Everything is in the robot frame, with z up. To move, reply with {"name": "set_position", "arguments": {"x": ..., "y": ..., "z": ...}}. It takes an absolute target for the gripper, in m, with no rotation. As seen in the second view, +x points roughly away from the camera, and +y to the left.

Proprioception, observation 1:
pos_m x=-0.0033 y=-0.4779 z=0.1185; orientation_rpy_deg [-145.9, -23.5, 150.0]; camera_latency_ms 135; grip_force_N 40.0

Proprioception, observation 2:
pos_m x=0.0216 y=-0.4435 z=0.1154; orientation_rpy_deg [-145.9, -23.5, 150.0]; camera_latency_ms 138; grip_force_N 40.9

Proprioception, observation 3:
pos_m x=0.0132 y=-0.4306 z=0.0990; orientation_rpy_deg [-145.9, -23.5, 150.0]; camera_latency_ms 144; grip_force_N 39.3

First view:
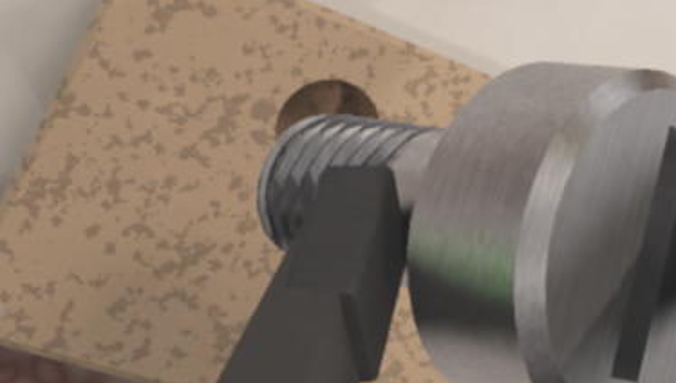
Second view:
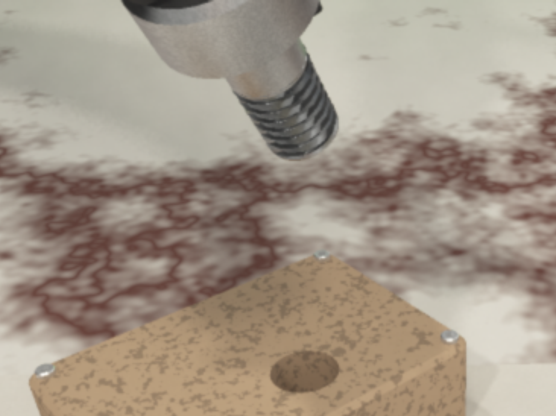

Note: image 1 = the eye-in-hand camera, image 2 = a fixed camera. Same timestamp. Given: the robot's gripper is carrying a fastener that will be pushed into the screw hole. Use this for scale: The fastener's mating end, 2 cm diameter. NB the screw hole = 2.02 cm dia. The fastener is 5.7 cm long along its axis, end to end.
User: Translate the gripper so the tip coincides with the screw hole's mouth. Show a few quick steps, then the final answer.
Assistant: Now at x=0.0132 y=-0.4306 z=0.0990
Move by x=-0.0073 y=0.0069 z=-0.0706
x: 0.0132 - 0.0073 = 0.0059
y: -0.4306 + 0.0069 = -0.4237
z: 0.0990 - 0.0706 = 0.0284
Final answer: {"name": "set_position", "arguments": {"x": 0.0059, "y": -0.4237, "z": 0.0284}}
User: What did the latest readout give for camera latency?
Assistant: 144 ms
